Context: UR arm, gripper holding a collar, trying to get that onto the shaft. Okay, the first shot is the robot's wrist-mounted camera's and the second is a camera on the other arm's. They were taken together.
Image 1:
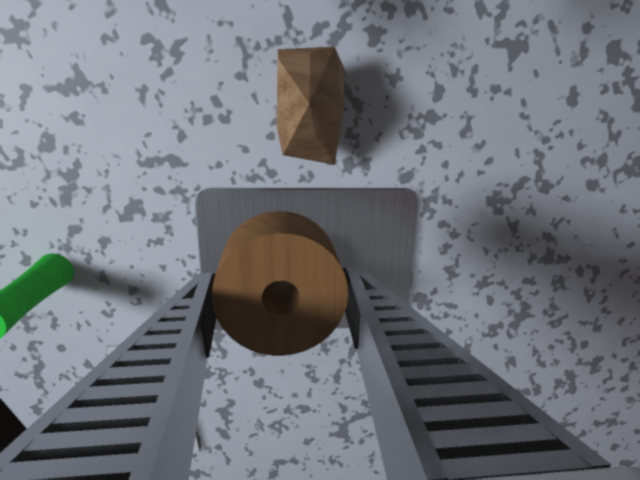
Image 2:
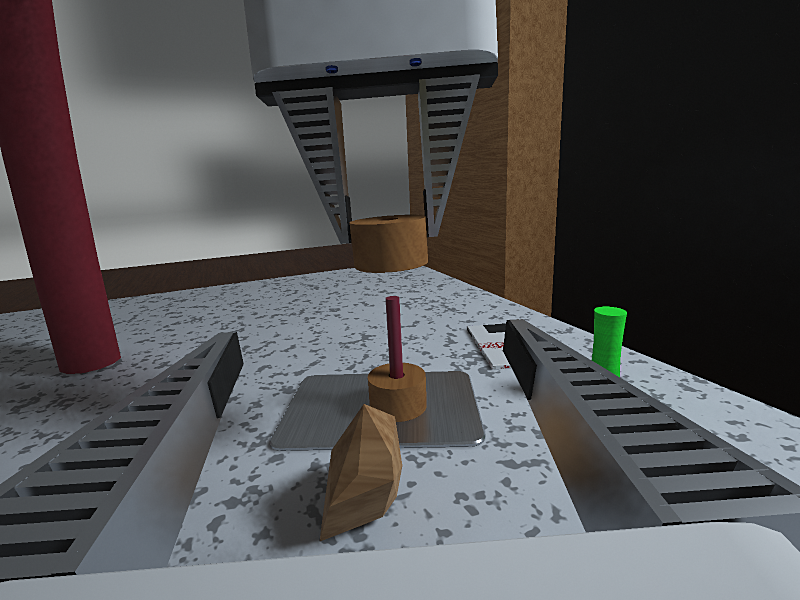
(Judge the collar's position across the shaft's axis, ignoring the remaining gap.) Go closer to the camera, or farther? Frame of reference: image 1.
Farther.
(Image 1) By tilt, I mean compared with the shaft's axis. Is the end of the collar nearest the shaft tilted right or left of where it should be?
left
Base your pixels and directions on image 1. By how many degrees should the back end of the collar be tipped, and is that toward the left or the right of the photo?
2°, toward the left.
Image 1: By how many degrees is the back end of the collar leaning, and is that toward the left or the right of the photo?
2°, toward the right.
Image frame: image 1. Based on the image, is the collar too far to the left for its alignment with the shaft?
Yes
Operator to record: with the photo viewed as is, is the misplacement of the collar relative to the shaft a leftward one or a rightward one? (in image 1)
Leftward
